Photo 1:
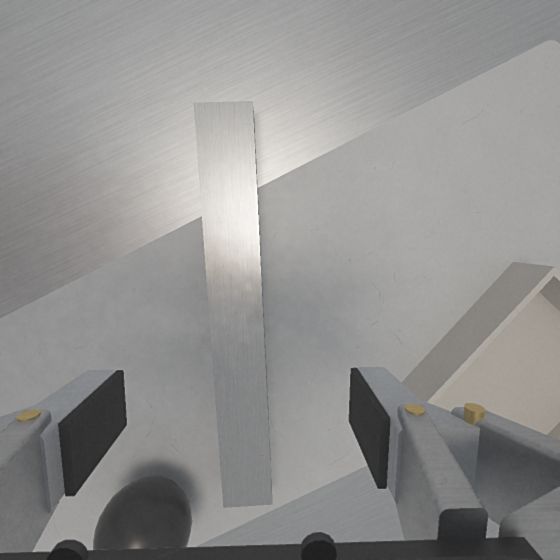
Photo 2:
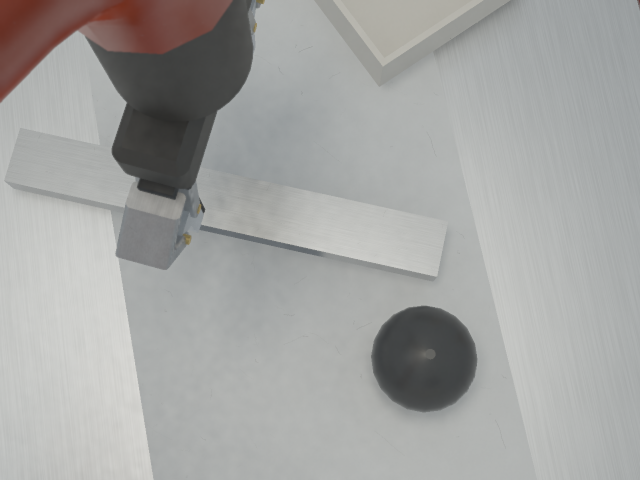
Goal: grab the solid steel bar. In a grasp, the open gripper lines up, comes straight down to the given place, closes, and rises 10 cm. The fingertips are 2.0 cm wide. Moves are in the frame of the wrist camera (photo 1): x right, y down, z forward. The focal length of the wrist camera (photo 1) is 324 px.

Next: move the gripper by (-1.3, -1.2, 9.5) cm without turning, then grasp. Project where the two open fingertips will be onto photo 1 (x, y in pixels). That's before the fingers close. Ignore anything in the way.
(176, 325) and (297, 324)

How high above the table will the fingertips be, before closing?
2.2 cm

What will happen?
The fingers miss it, and close on air.
